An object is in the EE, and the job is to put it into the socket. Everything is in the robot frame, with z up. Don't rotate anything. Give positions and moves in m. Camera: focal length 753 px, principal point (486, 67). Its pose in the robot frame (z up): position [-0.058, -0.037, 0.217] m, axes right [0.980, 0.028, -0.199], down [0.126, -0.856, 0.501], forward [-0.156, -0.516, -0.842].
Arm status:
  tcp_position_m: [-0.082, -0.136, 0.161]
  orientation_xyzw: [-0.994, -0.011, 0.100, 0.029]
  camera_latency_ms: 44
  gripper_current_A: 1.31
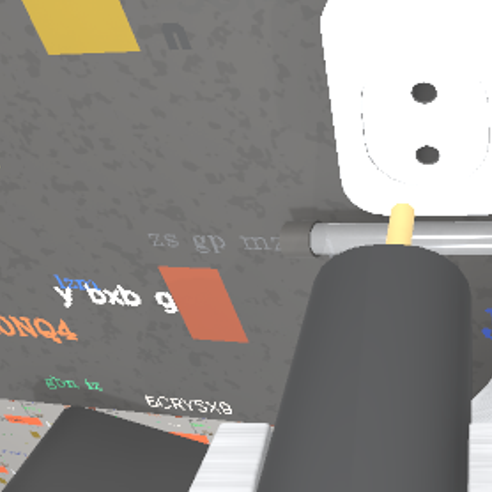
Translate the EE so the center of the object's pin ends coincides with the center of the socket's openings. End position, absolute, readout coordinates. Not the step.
[-0.092, -0.143, 0.111]
